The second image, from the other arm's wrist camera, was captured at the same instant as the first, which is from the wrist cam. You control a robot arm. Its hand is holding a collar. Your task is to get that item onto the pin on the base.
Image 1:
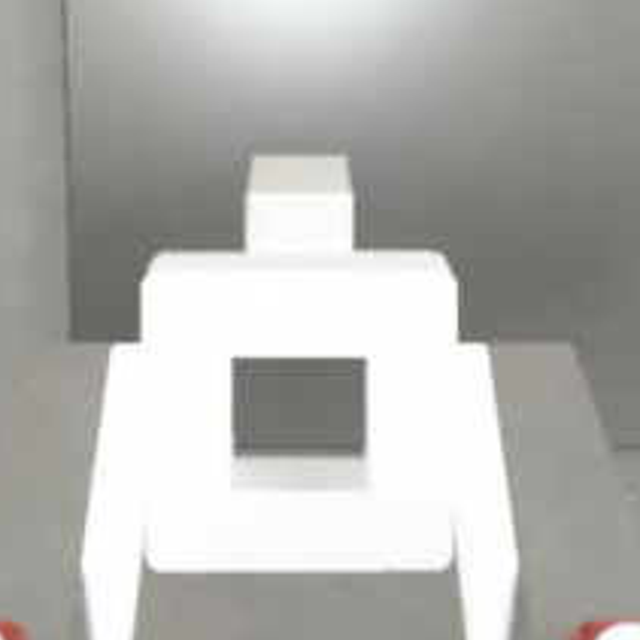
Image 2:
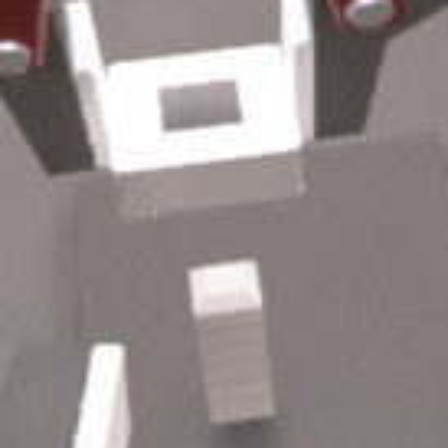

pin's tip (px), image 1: (299, 249)
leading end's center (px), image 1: (298, 393)
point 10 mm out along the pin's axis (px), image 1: (299, 276)
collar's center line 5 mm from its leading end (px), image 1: (299, 415)
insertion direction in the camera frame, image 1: [0.00, -0.18, 0.98]
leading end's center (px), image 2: (206, 153)
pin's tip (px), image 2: (224, 279)
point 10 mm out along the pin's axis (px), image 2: (215, 220)
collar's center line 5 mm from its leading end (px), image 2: (201, 119)
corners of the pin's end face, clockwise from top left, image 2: (201, 268), (242, 262), (246, 290), (205, 296)
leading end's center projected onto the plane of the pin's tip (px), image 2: (227, 305)
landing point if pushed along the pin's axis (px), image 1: (298, 308)
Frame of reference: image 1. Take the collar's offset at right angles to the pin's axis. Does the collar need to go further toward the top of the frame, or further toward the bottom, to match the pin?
Further toward the top
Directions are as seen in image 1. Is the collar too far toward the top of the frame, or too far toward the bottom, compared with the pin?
Too far toward the bottom
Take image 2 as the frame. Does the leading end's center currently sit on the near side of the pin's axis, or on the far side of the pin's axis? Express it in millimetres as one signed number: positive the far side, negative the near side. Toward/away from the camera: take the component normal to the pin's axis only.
-5
